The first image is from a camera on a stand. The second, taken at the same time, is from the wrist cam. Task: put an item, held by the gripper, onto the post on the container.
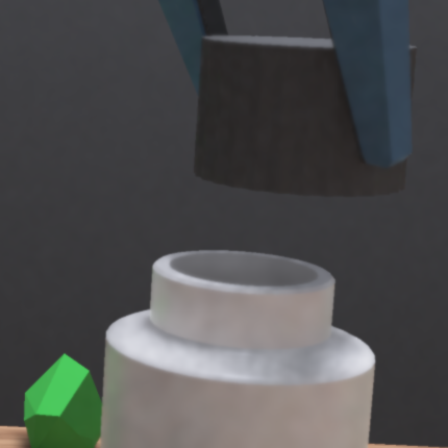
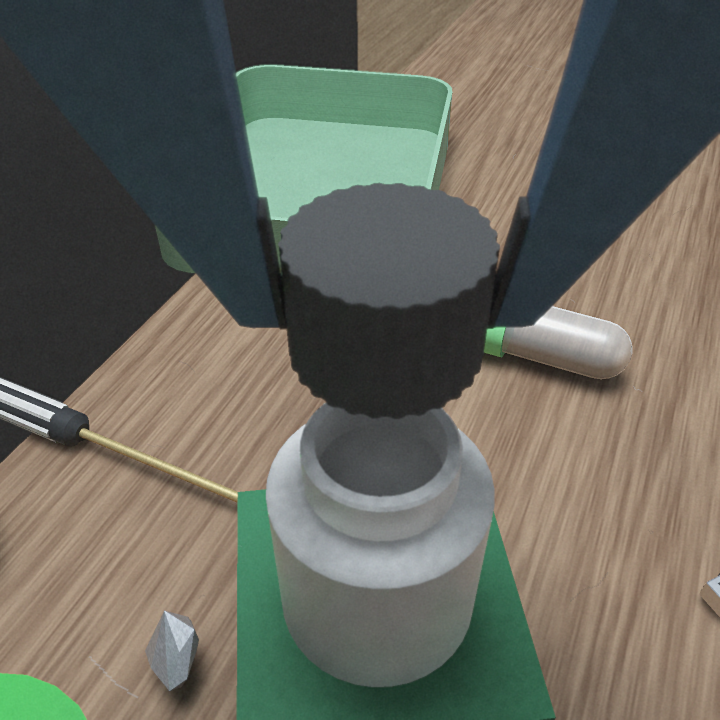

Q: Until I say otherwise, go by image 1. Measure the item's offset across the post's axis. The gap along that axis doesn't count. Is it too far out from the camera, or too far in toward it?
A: Too far out from the camera, 5.6 mm.
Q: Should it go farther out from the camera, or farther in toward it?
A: Farther in toward the camera, 5.6 mm.
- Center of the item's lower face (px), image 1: (297, 179)
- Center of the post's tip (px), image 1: (242, 268)
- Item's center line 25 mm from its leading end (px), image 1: (306, 54)
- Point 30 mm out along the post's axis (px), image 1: (253, 119)
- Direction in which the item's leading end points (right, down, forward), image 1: [-0.04, 0.99, 0.15]
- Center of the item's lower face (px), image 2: (385, 347)
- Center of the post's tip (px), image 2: (381, 441)
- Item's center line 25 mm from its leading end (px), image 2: (388, 249)
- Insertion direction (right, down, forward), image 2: [0.00, 0.73, 0.69]
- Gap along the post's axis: 18.0 mm
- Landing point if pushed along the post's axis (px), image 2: (384, 405)
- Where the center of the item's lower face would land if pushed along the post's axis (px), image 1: (290, 267)
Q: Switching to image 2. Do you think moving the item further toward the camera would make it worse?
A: No
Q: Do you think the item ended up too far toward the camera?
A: No
